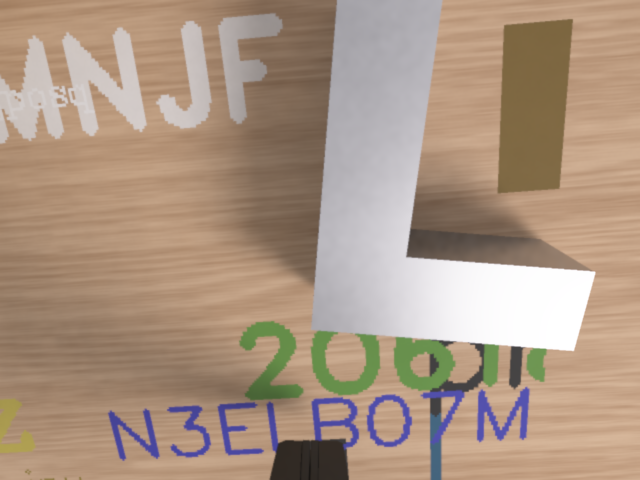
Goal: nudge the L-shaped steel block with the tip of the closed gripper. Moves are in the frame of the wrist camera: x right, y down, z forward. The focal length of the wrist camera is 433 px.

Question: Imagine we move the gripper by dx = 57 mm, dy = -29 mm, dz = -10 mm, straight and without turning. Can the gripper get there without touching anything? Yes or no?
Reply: Yes

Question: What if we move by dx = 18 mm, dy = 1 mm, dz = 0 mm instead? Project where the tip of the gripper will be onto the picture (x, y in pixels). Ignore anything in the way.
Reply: (370, 448)

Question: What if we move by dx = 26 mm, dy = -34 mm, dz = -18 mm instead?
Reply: (410, 345)

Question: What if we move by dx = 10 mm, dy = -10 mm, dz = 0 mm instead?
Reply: (344, 410)

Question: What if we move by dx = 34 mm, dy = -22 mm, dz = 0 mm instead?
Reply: (426, 371)
